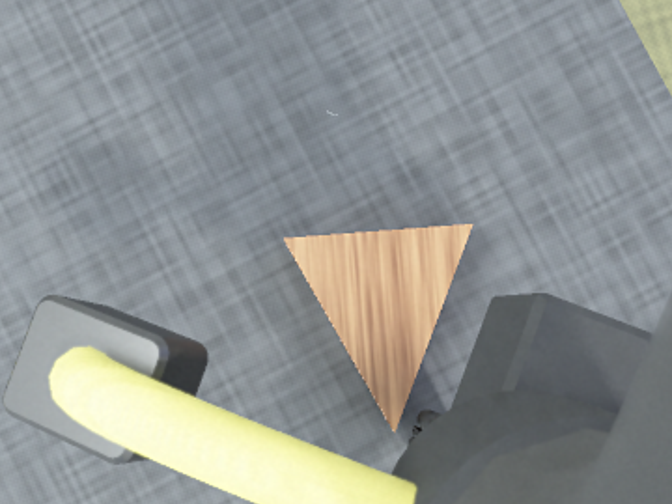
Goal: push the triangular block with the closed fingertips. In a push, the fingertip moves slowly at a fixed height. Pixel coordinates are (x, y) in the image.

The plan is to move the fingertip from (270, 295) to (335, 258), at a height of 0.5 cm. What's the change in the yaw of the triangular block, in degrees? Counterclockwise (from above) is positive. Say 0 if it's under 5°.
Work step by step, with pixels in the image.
In the image, it goes mostly right.
The center of mass is at (381, 298).
The push's line passes above the center of mass.
Pushing right, above the center of mass, turns it clockwise.
Answer: -27
